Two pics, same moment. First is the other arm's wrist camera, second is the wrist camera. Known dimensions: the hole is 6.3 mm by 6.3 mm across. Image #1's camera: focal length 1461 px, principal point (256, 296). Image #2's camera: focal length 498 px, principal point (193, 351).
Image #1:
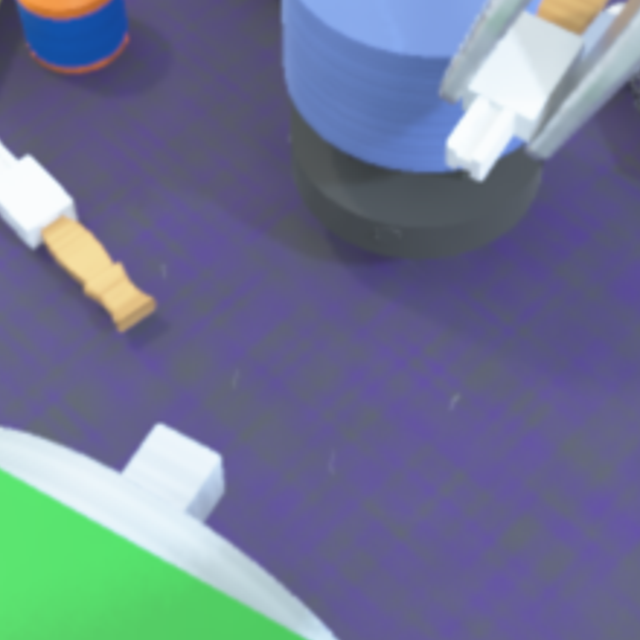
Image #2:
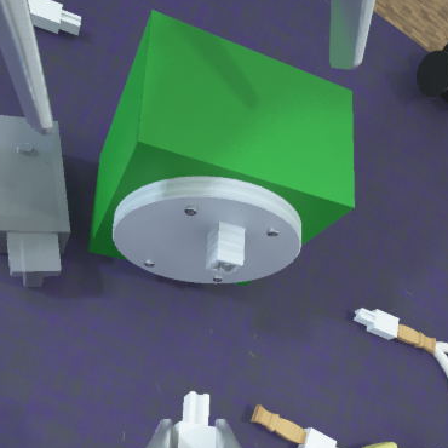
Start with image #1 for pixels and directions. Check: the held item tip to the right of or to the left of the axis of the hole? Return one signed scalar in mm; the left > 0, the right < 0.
-8.4
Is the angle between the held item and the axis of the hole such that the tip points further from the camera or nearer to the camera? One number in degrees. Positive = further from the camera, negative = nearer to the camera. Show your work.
Tip at (463, 163)
30 mm back along its center line: (569, 7)
If it were straight, that would be at (555, 23)
The difference has a component of 22.9 px nearer to the camera
At about 4.82 px/mm, that's 22.9 / 4.82 = 4.8 mm
Its back end leans asin(4.8 / 30) = 9° that way, so its tip points further from the camera
=> +9
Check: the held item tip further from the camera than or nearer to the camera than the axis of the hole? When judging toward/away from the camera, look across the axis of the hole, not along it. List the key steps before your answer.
Image #1: tip at (463, 163), hole at (193, 455)
Image #2: tip at (196, 395), hole at (224, 267)
Let g be the gap along the axis, d the offset away from image #1's camera, and s the offset to the right in image #1
s ≈ 8.4 mm
In image #1 it looks 54.0 mm out along the axis: 0.94 g - 0.35 d + 0.01 s = 54.0
In image #2 it looks 36.0 mm out along the axis: 0.91 g + 0.41 d - 0.05 s = 36.0
Solving: g = 49.5 mm, d = -21.1 mm
=> Nearer
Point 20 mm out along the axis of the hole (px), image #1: (268, 346)
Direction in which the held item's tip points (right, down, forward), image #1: [-0.55, 0.78, -0.31]
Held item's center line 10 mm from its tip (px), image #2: (194, 430)
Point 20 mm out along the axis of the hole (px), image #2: (221, 321)
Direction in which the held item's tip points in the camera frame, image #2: [0.06, -0.91, 0.40]
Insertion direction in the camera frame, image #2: [0.06, -0.97, 0.25]
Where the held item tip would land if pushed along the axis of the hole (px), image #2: (206, 236)
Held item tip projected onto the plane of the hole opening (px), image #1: (281, 440)
